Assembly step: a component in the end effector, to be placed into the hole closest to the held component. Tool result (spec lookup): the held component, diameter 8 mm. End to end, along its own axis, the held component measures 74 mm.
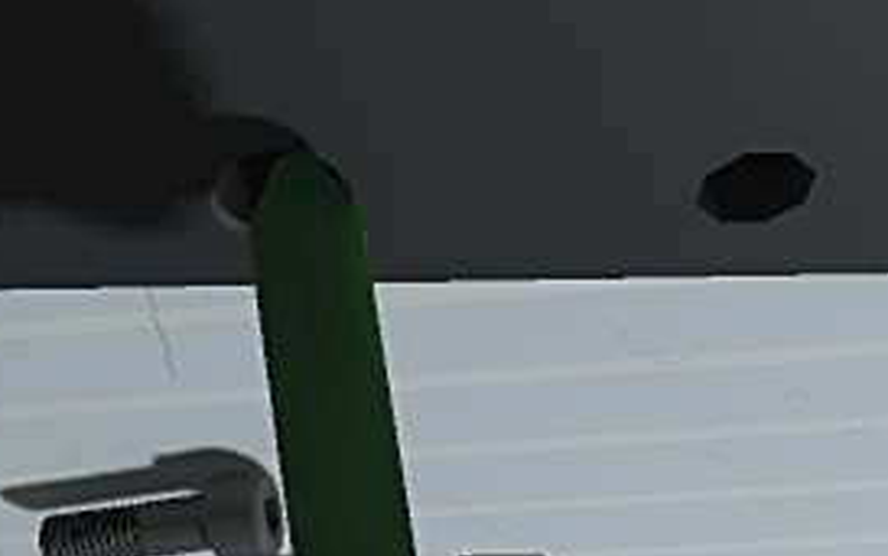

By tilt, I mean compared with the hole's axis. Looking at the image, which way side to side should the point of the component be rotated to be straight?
Right

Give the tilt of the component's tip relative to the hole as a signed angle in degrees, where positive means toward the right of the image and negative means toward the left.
-8.6°

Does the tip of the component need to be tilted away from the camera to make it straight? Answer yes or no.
yes

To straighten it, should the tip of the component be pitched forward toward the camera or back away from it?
The tip should be pitched back away from the camera.

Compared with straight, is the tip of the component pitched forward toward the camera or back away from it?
The tip is pitched forward toward the camera.

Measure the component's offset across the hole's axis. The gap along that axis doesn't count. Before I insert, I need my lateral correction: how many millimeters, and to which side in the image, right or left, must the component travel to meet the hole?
1.0 mm, left

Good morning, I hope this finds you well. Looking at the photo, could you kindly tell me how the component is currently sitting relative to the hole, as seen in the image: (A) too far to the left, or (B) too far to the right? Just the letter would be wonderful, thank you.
B

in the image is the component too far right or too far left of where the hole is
too far right

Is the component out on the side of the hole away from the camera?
No

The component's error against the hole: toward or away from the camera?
Toward

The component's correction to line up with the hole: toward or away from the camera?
Away
